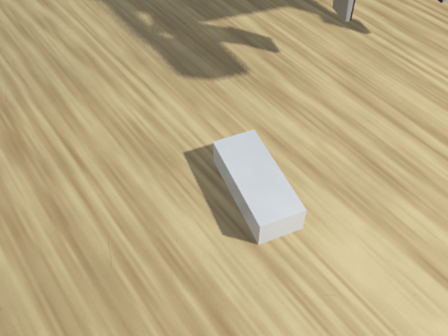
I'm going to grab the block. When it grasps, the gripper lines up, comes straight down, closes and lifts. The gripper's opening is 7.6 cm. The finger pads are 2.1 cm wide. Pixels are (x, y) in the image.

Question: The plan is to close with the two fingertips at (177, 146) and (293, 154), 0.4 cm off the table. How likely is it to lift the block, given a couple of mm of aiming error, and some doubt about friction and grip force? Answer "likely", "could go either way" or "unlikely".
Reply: could go either way
